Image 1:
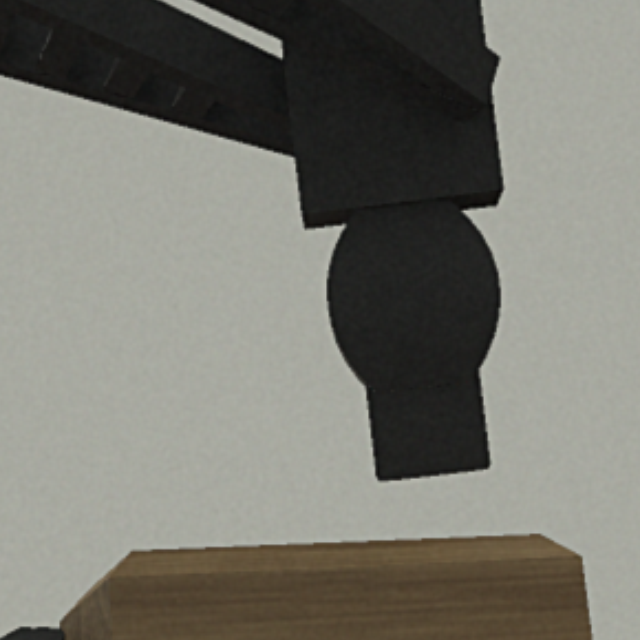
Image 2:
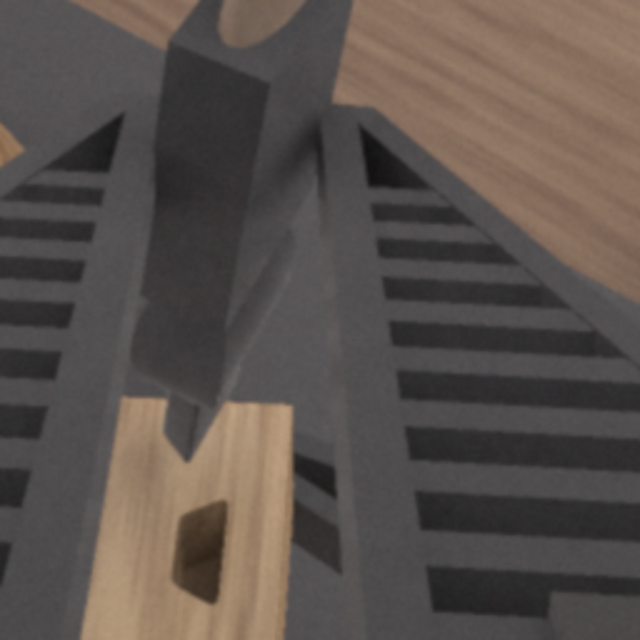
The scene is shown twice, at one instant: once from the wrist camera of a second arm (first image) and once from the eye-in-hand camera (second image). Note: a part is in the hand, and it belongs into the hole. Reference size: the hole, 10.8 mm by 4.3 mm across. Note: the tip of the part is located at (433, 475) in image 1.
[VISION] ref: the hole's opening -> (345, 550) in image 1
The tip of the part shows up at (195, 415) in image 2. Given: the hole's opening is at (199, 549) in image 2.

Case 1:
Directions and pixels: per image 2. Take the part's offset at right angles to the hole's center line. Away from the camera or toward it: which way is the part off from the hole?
away
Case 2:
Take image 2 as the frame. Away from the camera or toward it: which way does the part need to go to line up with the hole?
toward
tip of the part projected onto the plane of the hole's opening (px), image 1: (441, 548)
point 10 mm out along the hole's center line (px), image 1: (334, 436)
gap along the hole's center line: 6.5 mm
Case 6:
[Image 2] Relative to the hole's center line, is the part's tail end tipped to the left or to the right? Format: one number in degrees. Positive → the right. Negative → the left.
8.1
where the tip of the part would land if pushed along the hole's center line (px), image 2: (197, 463)
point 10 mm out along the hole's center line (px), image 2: (194, 473)
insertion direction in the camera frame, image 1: [0.09, 0.97, -0.23]
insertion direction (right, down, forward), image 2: [0.03, 0.84, 0.54]
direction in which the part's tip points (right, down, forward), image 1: [0.11, 0.99, -0.06]
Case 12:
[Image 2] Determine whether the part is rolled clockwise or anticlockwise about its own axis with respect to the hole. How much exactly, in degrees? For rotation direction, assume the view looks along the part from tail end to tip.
clockwise, 20.0 deg
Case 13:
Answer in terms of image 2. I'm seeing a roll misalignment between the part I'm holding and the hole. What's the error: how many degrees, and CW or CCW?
20.0° CW
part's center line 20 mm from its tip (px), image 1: (406, 253)
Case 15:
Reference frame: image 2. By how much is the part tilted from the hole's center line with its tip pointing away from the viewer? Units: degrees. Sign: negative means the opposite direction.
5.6
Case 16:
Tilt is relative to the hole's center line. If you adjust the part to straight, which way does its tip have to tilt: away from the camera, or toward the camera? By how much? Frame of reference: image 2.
Toward the camera, 5.6 degrees
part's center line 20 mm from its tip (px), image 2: (221, 269)
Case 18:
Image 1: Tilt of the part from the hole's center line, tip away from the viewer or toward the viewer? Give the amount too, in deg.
away, 9.8 deg
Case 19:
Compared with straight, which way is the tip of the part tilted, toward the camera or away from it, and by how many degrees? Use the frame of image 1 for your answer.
Away from the camera, 9.8°
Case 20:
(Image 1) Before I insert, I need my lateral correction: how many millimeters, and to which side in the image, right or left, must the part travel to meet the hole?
8.3 mm, left
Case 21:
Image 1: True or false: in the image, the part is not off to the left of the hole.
True
